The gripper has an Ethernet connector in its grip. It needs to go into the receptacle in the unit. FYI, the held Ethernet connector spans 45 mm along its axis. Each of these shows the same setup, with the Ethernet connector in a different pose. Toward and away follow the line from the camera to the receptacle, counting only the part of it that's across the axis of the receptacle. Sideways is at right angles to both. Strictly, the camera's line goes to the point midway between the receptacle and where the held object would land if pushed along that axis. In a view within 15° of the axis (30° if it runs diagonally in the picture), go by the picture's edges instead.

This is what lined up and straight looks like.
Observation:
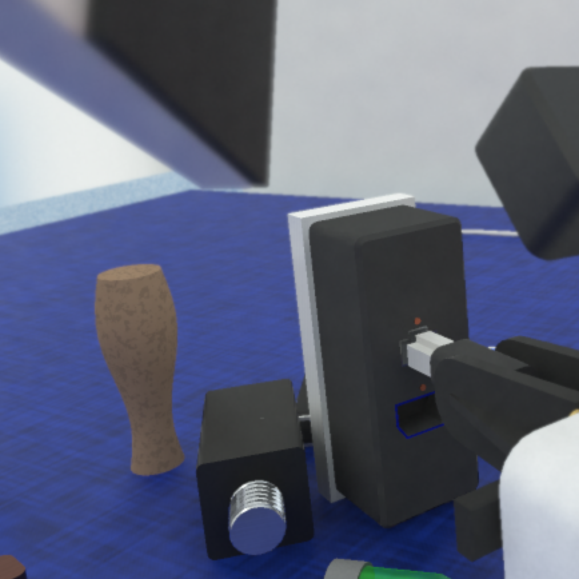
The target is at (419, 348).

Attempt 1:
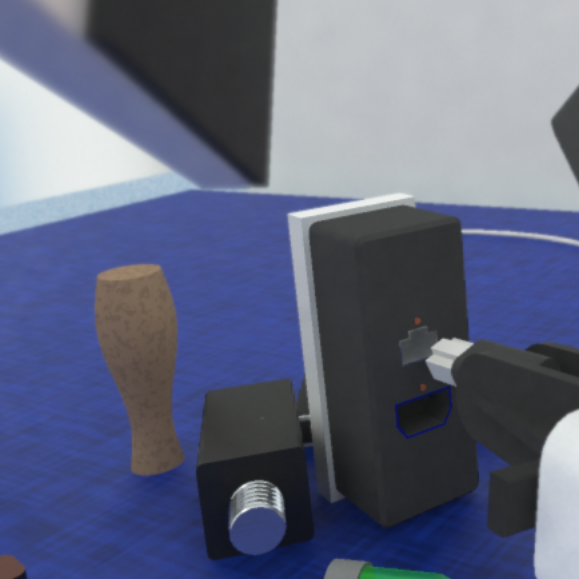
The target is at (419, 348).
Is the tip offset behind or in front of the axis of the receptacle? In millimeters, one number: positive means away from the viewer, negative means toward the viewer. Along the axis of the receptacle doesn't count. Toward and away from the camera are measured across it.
3.5
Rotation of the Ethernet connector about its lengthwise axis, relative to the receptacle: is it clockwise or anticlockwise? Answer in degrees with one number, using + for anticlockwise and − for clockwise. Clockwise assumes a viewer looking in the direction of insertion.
20
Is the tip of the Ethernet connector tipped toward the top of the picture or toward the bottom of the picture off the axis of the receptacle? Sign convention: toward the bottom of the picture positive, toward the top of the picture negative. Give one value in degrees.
4
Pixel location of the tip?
(443, 358)
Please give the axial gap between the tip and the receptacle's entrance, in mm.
8.4 mm

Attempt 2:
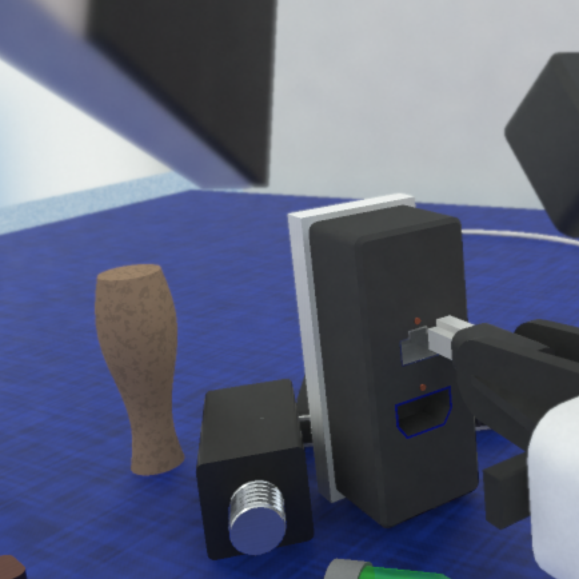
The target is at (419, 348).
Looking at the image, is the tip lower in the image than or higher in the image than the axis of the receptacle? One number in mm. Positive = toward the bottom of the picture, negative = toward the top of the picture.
-6.8
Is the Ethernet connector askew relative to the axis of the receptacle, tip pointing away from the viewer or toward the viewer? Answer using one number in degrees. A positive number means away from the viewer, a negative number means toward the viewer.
0
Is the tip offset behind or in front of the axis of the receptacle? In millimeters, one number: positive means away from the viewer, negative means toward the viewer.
6.2
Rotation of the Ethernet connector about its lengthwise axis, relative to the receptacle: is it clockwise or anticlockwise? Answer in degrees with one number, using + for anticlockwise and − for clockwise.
0
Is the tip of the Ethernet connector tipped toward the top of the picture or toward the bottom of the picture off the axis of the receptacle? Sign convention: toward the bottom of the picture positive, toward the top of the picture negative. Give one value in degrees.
0
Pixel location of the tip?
(443, 334)
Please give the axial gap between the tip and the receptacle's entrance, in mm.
0.2 mm

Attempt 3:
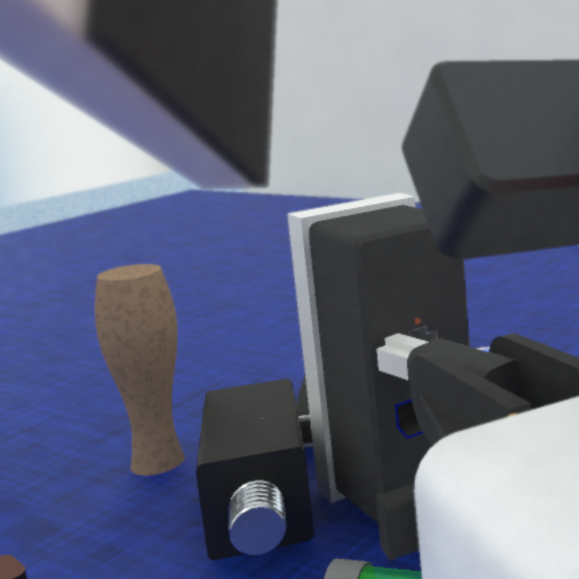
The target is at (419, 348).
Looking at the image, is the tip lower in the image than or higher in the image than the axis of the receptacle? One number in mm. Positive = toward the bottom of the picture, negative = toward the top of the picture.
4.7
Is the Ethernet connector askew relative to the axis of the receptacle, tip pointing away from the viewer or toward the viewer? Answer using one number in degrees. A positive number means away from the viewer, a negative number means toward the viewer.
-7
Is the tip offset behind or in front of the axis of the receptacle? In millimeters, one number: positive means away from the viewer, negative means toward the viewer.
-9.0
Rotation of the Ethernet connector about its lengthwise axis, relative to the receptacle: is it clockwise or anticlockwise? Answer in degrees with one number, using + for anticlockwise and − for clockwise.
0
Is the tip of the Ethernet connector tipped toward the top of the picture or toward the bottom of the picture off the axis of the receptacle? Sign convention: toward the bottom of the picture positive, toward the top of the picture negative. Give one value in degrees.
6
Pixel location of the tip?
(392, 353)
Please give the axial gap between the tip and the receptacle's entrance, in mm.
1.5 mm

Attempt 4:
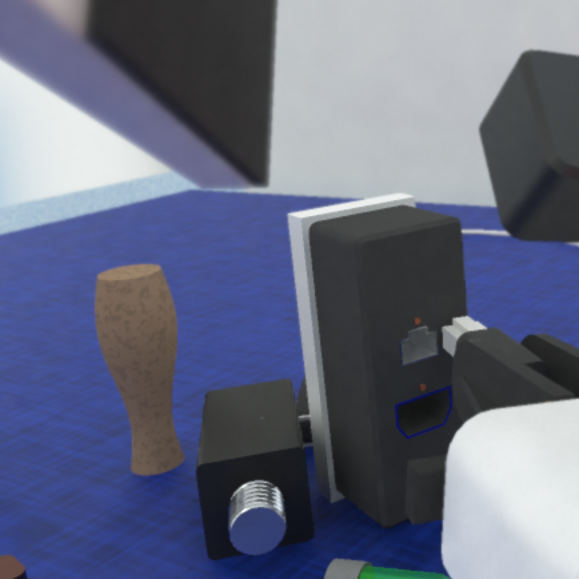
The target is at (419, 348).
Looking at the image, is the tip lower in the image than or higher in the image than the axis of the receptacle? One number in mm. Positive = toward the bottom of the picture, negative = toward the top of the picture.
-8.8
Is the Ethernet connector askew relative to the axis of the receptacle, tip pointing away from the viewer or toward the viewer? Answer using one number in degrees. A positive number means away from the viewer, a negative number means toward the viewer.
10
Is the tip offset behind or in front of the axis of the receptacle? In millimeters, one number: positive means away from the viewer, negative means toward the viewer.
9.0
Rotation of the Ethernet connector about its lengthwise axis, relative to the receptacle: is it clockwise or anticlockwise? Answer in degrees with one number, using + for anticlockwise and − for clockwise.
-3
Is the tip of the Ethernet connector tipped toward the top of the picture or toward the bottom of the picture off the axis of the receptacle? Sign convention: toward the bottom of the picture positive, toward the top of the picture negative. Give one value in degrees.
-8
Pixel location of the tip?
(460, 334)
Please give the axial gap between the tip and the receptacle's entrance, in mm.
4.0 mm

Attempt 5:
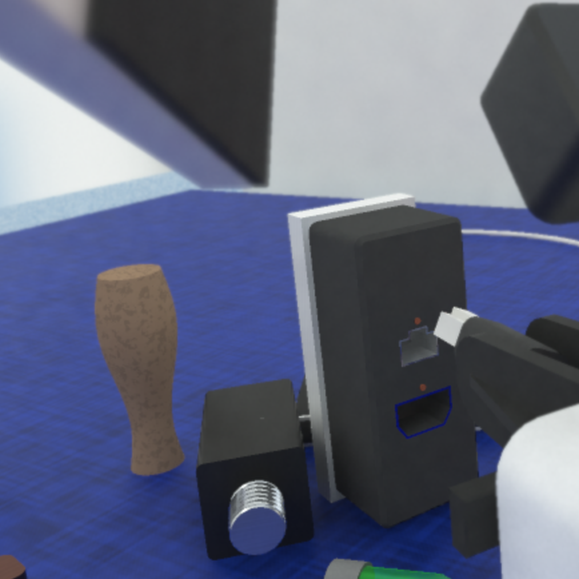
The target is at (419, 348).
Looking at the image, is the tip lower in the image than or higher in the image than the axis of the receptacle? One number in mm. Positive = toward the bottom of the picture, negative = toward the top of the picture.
-9.5
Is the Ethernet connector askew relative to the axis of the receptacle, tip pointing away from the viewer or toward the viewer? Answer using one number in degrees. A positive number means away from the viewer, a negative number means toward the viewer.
5
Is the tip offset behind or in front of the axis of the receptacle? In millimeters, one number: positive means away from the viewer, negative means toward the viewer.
-6.6
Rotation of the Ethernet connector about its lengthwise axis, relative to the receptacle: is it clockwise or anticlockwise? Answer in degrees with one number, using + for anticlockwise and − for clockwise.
-26
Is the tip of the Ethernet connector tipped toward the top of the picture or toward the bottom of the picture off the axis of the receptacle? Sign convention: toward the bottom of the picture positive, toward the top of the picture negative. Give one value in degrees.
-4
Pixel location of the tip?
(454, 327)
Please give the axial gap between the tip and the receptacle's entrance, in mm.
20.3 mm

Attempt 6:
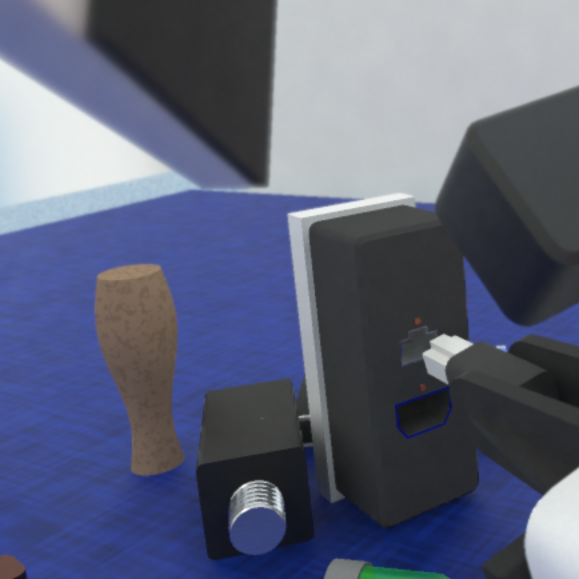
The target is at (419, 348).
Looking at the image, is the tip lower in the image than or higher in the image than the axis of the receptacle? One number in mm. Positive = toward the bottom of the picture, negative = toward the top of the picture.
-1.1
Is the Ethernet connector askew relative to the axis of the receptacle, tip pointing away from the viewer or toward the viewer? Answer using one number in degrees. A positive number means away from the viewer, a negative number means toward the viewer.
2
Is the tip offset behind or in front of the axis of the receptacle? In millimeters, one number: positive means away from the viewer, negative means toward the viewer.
-1.5
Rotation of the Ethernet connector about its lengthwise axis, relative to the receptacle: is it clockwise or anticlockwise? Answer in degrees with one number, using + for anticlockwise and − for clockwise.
13
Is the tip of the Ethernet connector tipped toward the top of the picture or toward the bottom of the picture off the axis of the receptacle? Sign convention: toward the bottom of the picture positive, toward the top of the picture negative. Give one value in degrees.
-1
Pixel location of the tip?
(441, 353)
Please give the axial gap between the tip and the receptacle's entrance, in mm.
13.0 mm
